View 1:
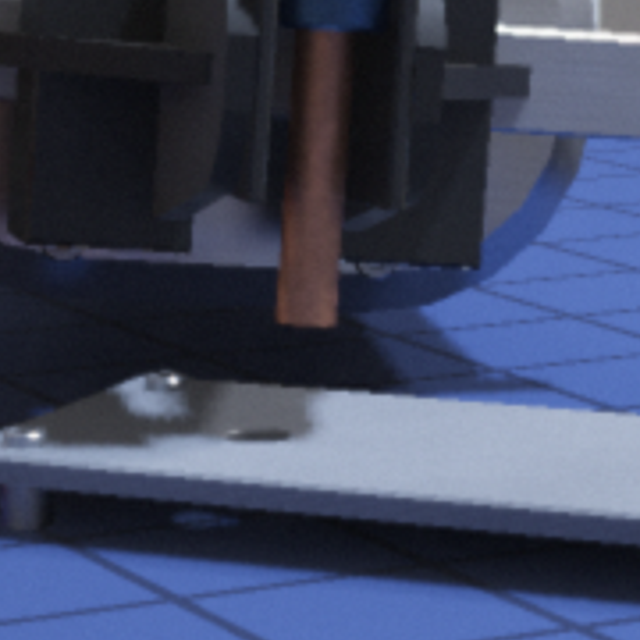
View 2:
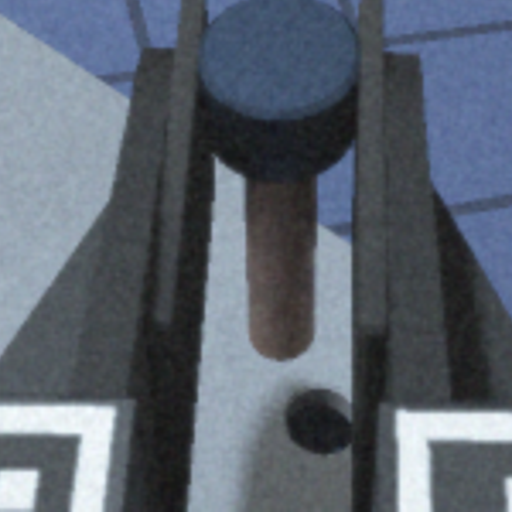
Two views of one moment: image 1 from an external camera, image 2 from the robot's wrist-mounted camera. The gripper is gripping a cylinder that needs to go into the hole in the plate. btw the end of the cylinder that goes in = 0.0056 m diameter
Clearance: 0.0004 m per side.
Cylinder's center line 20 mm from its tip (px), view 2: (280, 182)
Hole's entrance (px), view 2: (322, 419)
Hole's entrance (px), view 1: (256, 435)
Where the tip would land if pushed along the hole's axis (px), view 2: (270, 407)
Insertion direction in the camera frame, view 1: [0.01, 0.98, 0.19]
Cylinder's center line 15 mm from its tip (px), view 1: (316, 162)
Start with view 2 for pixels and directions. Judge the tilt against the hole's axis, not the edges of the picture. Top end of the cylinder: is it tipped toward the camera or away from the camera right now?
toward
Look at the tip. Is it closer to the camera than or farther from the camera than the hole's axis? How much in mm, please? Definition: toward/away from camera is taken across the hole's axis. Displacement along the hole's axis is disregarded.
0.2 mm farther
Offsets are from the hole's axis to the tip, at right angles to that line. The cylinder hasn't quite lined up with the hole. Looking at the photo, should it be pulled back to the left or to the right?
It should be pulled back to the right.
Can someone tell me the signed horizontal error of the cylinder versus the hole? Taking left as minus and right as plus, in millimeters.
-4.7 mm
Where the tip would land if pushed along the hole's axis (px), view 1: (306, 434)
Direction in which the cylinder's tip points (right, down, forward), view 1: [-0.07, 0.99, 0.09]
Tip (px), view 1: (305, 322)
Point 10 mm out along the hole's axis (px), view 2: (335, 347)
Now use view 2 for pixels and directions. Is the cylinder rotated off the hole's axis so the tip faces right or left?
Right
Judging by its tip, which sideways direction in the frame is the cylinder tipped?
Right
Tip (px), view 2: (281, 330)
